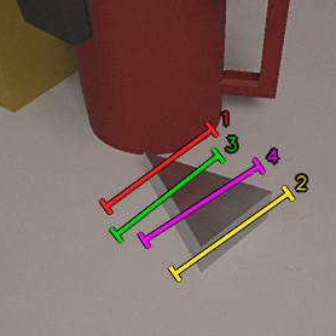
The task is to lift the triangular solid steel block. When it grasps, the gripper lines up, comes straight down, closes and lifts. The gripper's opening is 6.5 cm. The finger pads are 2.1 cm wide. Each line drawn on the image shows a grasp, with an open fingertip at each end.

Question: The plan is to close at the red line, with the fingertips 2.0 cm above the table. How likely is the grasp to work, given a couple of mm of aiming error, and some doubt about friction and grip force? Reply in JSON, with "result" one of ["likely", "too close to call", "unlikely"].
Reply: {"result": "unlikely"}
